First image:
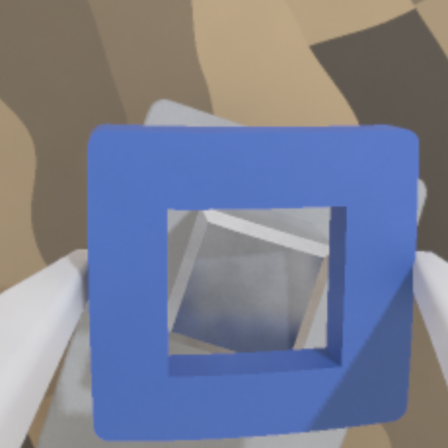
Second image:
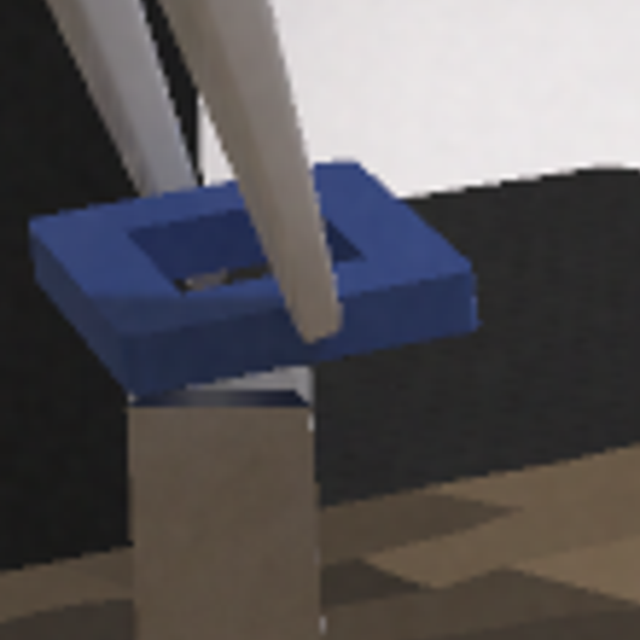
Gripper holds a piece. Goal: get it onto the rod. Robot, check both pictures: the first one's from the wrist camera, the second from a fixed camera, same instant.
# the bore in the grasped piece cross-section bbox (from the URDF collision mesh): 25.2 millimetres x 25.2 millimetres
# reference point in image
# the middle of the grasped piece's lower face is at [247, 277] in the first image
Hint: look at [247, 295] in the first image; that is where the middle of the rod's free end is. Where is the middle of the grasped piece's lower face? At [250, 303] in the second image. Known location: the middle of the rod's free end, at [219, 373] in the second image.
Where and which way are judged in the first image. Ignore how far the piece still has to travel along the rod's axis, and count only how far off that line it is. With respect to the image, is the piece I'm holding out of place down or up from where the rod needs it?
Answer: up
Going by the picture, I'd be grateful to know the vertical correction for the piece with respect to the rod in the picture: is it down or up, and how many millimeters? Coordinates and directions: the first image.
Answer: Down, 4.7 mm
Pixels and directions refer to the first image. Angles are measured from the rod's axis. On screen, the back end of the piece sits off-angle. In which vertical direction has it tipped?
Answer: Down
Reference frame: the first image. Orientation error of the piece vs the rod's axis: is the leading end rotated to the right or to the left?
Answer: left
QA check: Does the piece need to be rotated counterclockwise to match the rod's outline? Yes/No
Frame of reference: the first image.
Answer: No
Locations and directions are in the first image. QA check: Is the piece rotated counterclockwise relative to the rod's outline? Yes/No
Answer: Yes
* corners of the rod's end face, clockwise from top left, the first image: [208, 221], [324, 257], [286, 366], [171, 331]
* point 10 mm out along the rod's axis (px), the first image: [248, 308]
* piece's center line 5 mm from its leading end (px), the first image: [253, 287]
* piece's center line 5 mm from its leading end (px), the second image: [246, 268]
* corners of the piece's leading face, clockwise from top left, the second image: [32, 277], [359, 214], [484, 330], [131, 399]
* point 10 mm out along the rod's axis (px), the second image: [216, 299]
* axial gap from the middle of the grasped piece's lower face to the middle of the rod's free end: 9.1 mm
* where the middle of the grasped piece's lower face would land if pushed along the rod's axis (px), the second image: [253, 370]
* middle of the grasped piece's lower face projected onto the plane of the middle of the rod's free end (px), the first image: [246, 268]
